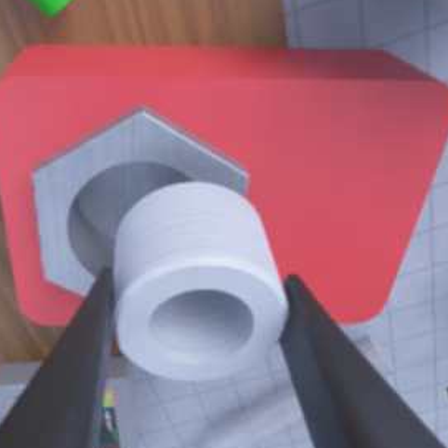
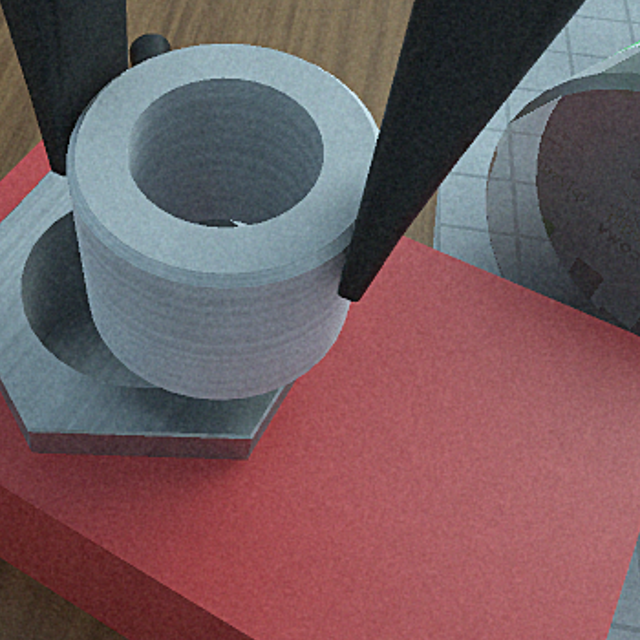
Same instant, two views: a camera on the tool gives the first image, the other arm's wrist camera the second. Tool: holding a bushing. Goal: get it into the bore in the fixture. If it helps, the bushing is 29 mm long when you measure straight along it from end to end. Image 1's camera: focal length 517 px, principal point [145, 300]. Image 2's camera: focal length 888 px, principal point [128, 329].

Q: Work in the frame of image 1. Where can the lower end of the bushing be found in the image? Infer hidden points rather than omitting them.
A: [189, 248]

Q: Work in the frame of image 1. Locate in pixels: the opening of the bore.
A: [140, 231]

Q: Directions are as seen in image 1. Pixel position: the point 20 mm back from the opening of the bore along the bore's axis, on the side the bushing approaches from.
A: [142, 273]

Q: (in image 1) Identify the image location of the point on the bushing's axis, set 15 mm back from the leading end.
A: [194, 286]

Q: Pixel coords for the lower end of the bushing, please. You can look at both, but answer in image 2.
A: [217, 282]

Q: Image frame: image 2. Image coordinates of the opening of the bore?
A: [145, 282]

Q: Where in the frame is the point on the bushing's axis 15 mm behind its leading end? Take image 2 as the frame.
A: [220, 220]

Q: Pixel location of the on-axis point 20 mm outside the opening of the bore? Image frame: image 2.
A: [147, 193]

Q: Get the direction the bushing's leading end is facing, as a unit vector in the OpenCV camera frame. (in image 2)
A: [0.06, 0.51, 0.86]

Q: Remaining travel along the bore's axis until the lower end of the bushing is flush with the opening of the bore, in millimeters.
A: 8.3 mm

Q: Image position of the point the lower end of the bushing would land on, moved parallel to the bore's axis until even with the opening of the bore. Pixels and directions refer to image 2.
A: [212, 316]

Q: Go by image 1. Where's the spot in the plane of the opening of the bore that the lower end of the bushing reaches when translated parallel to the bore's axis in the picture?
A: [186, 232]

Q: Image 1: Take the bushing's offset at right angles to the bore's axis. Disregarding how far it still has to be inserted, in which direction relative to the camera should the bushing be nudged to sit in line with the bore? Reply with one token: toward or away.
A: toward

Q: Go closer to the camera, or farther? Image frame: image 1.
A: Closer.

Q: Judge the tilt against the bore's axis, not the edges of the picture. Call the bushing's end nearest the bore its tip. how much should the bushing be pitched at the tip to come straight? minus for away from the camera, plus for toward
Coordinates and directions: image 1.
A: -6°

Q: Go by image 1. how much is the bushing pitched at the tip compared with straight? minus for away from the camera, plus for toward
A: +6°

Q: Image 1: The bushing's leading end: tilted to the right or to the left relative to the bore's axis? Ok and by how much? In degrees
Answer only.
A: right, 1 degree

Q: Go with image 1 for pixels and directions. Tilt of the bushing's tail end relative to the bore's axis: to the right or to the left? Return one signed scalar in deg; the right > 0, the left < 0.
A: -1

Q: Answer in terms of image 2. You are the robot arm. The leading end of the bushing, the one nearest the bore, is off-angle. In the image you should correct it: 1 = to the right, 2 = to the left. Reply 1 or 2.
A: 2

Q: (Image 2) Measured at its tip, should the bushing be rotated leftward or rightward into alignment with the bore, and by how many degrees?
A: Leftward, 3°
